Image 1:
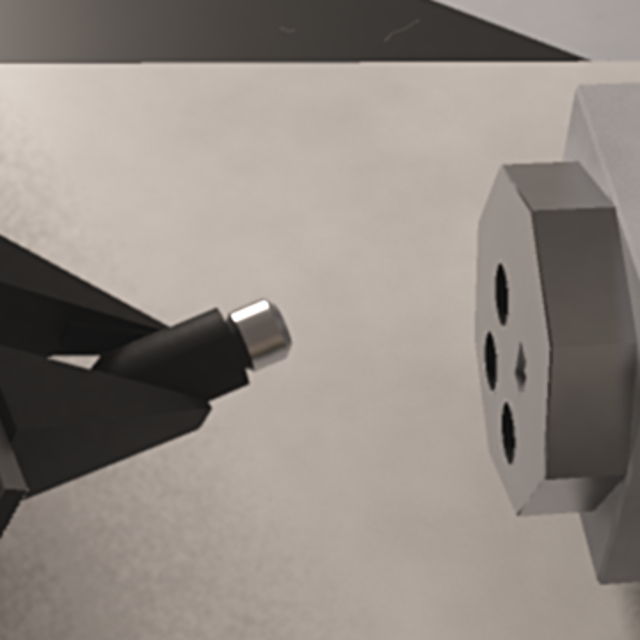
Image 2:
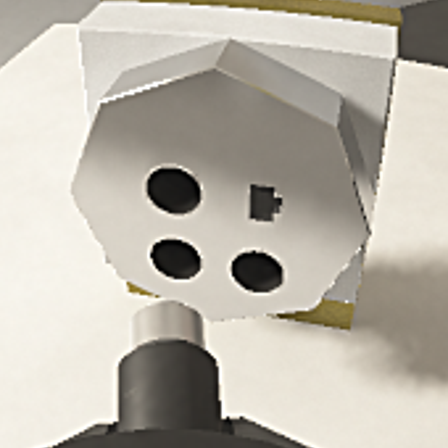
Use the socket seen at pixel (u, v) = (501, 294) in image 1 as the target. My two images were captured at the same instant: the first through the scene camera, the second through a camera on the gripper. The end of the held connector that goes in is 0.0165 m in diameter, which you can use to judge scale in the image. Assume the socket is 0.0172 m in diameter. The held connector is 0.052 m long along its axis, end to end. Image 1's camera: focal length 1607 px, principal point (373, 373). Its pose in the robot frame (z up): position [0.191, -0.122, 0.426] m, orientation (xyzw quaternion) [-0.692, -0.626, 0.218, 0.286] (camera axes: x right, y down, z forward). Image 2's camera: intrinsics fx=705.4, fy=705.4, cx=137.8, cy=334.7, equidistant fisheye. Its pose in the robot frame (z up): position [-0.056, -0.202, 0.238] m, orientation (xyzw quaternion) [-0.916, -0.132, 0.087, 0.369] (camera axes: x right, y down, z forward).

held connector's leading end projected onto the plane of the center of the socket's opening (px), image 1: (516, 311)

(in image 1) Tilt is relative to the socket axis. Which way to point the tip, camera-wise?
Toward the camera.

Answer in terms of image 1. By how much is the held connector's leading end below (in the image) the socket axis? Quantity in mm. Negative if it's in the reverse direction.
5

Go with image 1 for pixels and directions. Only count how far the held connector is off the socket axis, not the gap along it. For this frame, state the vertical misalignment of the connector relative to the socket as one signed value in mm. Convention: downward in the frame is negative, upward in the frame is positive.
-5 mm
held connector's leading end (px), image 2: (166, 315)

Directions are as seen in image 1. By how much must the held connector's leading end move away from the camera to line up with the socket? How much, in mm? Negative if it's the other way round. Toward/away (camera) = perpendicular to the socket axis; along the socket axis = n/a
17

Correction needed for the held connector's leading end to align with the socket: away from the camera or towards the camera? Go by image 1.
away
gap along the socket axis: 61 mm
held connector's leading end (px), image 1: (283, 324)
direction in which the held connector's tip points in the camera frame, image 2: [-0.01, -0.83, 0.56]
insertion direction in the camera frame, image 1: [0.99, -0.06, 0.13]
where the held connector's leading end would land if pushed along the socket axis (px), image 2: (223, 172)
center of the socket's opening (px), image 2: (173, 191)
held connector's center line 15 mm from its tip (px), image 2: (168, 373)
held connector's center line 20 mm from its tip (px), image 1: (210, 355)
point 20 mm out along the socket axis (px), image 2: (154, 230)

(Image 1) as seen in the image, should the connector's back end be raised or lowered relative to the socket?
it should be raised.

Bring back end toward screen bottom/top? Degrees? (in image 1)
Toward screen top, 20°
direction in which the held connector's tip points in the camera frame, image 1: [0.90, -0.39, 0.18]

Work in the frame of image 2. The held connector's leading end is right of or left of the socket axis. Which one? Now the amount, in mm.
11 mm right
